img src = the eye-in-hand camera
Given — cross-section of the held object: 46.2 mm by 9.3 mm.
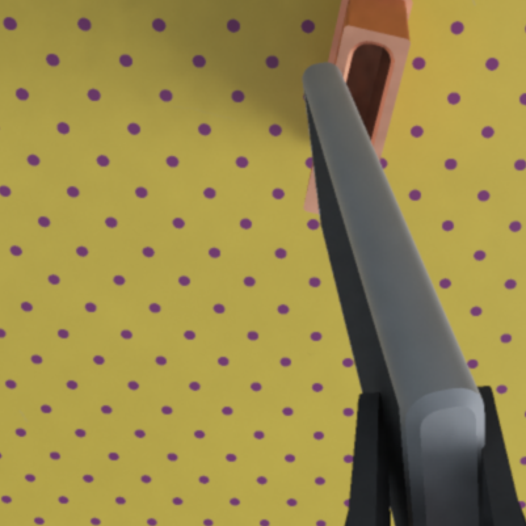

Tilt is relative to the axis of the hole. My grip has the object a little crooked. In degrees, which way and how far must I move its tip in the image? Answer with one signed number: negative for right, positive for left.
-11°
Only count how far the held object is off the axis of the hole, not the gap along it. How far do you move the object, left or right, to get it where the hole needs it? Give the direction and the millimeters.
5.8 mm right
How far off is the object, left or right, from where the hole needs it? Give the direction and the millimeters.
5.8 mm left
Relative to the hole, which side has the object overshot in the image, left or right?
Left
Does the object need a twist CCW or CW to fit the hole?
It needs an 18° twist CW.
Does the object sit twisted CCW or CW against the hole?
It sits twisted 18° CCW.
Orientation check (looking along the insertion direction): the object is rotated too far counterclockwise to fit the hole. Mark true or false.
True
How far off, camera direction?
0.6 mm too close to the camera.
